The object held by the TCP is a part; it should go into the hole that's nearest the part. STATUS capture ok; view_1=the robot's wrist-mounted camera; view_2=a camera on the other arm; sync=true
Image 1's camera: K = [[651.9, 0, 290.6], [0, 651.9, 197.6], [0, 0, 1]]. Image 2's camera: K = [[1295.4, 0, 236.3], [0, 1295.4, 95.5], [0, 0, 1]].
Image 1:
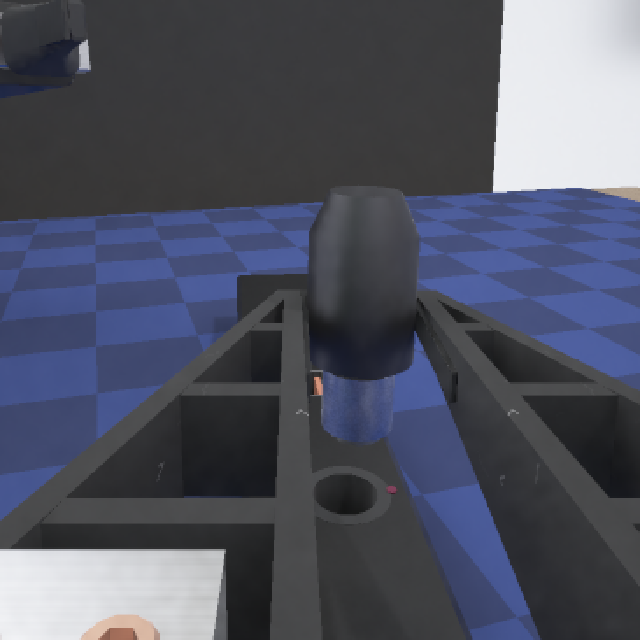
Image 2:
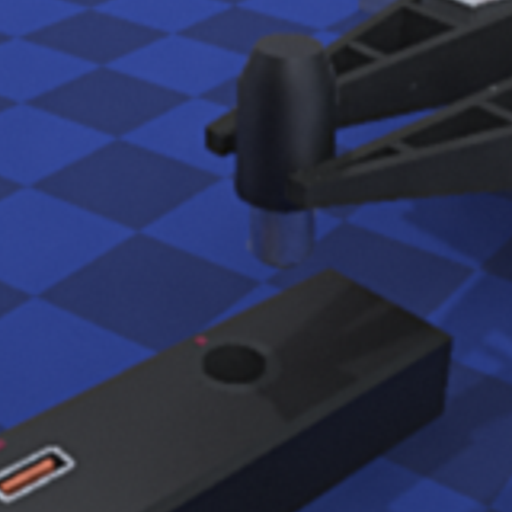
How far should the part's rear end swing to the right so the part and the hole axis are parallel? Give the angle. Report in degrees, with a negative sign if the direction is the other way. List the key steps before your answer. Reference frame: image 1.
Leading end at (355, 432)
30 mm back along its center line: (362, 261)
If it were straight, that would be at (359, 262)
The difference has a component of 3.5 px to the right
At about 6.24 px/mm, that's 3.5 / 6.24 = 0.6 mm
Its rear end leans asin(0.6 / 30) = 1° that way, so its leading end points to the left
So: -1
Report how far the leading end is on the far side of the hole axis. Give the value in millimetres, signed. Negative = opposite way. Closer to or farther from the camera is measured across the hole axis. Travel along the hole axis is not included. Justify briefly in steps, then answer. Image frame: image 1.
Image 1: leading end at (355, 432), hole at (345, 493)
Image 2: leading end at (281, 256), hole at (234, 364)
Let g be the gap along the axis, d the offset away from image 1's camera, and s the offset to the right in image 1
s ≈ 1.7 mm
In image 1 it looks 9.6 mm out along the axis: 0.82 g + 0.58 d = 9.6
In image 2 it looks 19.7 mm out along the axis: 0.81 g - 0.33 d + 0.48 s = 19.7
Solving: g = 19.1 mm, d = -10.4 mm
So: -10.4
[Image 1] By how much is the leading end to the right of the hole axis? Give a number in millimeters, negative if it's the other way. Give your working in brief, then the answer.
Leading end at (355, 432), hole at (345, 493)
Gap along the axis ≈ 19.1 mm
Pushed straight in, it lands at (353, 531)
Its miss has a component of 9.3 px to the right
Scale that way ≈ 5.49 px/mm
Offset = 9.3 / 5.49 = 1.7 mm
So: 1.7
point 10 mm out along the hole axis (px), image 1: (346, 446)
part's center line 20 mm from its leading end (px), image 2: (284, 158)
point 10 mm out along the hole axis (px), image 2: (236, 318)
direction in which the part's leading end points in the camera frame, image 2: [-0.02, 0.91, 0.40]
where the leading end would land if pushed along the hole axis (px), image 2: (275, 343)
